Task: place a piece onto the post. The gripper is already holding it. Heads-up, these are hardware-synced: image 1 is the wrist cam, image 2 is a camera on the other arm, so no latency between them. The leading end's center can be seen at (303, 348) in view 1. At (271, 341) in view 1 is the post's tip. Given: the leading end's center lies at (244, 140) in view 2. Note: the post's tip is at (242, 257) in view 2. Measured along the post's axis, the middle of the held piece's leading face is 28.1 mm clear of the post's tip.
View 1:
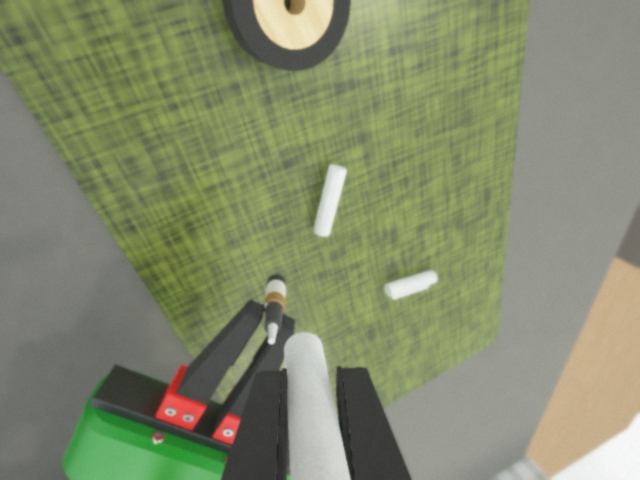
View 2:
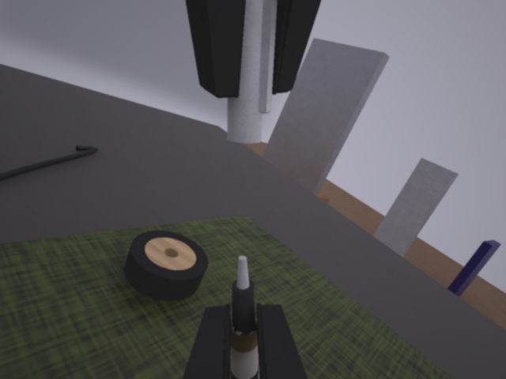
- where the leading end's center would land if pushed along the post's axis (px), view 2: (245, 224)
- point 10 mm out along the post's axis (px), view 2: (241, 225)
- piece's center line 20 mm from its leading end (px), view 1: (310, 402)
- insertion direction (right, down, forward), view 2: [0.00, 0.93, 0.36]
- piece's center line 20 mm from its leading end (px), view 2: (246, 69)
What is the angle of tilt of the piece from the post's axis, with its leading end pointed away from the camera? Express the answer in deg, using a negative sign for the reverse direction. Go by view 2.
-1
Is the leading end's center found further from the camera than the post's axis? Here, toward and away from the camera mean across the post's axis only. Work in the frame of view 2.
yes
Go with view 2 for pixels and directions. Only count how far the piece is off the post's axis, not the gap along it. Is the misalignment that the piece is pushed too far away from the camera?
Yes
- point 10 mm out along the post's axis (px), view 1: (270, 359)
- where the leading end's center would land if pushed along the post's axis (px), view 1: (300, 298)
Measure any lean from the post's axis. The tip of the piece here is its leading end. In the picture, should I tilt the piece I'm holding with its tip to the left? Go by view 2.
No
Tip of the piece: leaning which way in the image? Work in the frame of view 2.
Left
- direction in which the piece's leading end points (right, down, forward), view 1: [-0.12, -0.33, 0.94]
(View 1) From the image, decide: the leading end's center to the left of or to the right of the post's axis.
right
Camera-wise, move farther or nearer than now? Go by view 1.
Farther
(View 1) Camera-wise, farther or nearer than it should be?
Nearer
